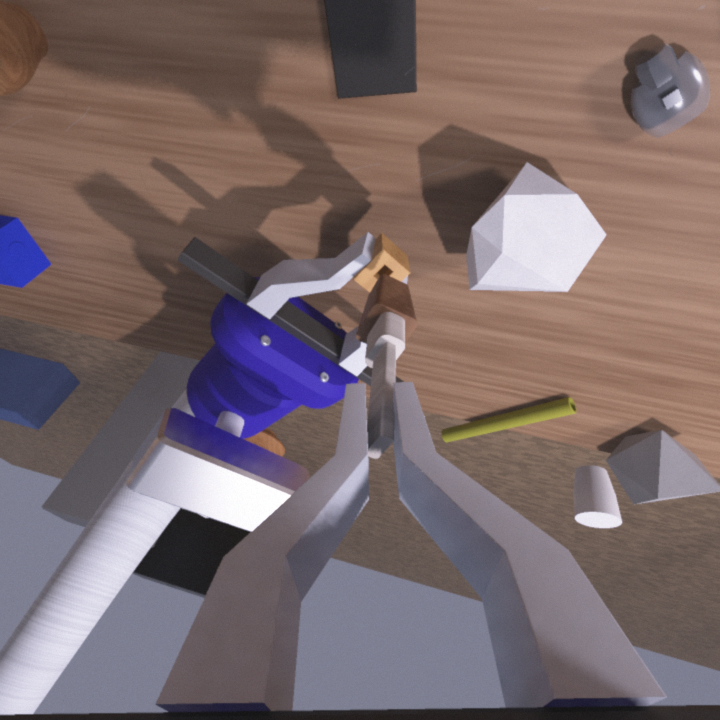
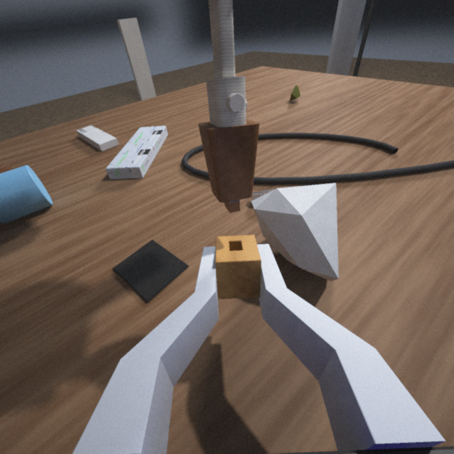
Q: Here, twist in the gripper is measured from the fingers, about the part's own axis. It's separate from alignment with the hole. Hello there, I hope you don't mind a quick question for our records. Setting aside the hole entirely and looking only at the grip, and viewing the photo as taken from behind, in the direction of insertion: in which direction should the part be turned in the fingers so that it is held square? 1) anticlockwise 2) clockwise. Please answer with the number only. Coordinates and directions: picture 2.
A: 1

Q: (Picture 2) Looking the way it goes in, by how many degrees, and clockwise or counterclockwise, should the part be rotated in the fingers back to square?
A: It should be rotated 27° counterclockwise back to square.

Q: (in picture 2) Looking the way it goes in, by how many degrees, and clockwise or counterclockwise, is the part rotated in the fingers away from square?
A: It's rotated 27° clockwise away from square.

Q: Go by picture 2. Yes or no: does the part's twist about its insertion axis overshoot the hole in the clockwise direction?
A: No

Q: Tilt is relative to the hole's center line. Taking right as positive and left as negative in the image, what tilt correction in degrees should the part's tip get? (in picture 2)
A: -2°

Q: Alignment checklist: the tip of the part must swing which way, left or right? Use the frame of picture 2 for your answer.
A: left

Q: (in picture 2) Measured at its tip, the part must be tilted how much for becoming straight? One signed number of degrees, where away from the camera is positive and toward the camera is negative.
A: -4°

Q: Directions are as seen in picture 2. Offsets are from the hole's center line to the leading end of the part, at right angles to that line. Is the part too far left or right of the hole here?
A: left

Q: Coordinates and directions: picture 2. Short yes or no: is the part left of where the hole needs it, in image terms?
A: Yes

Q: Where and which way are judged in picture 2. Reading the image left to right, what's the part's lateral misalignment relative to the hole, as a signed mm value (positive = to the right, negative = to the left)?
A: -1 mm

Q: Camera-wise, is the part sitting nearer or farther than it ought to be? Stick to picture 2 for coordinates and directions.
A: farther
